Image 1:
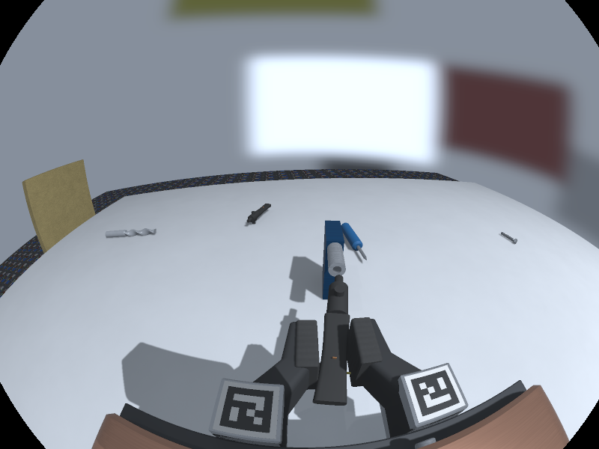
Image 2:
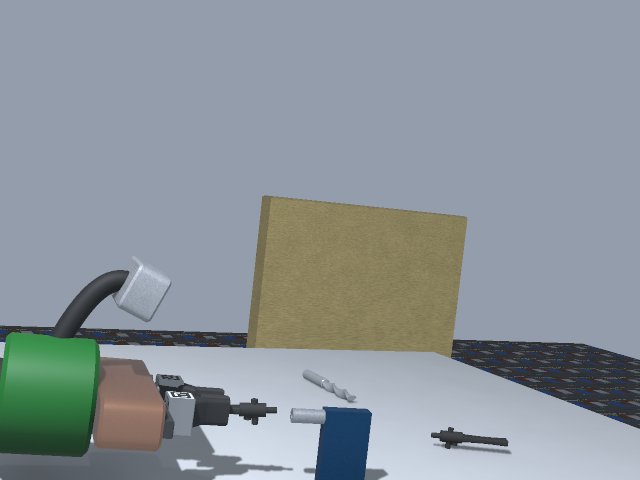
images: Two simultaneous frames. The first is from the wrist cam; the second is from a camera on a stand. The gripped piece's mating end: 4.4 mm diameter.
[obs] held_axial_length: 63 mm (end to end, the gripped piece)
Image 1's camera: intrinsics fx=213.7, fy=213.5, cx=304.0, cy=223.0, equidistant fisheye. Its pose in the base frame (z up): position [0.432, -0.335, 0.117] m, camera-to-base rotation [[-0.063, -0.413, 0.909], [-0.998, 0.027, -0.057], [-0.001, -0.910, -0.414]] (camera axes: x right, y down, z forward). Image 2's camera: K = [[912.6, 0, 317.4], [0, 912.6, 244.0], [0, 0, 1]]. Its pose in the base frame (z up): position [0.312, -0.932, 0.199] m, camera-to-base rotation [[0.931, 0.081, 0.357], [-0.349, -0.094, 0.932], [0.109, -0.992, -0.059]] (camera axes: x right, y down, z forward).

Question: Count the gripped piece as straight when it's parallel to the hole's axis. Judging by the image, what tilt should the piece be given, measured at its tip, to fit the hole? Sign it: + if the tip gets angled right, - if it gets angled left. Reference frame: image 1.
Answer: -6°
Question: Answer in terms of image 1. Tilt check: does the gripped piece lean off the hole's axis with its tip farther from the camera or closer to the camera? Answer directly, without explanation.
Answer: closer
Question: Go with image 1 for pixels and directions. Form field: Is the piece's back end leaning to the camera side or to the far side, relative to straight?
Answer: The back end leans 2° to the far side.
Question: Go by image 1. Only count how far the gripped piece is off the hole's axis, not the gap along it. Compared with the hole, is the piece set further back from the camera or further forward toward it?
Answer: Further forward
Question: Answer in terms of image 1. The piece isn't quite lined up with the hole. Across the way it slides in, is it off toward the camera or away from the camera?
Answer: toward
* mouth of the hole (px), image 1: [337, 269]
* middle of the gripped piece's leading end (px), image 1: [339, 277]
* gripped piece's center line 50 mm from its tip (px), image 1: [333, 370]
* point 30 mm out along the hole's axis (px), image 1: [341, 309]
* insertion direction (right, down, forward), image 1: [0.06, -0.41, 0.91]
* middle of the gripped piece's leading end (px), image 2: [276, 410]
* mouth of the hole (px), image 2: [291, 415]
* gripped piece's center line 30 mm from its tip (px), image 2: [232, 409]
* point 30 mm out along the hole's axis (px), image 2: [248, 413]
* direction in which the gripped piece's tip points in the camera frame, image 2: [0.99, 0.05, 0.14]
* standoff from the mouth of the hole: 10.7 mm
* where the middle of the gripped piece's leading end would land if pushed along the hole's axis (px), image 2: [292, 411]
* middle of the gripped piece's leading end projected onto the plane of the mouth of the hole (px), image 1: [337, 265]
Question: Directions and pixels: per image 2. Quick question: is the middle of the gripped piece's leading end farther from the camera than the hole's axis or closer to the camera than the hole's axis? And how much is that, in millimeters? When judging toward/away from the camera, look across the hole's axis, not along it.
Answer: closer, 0.8 mm
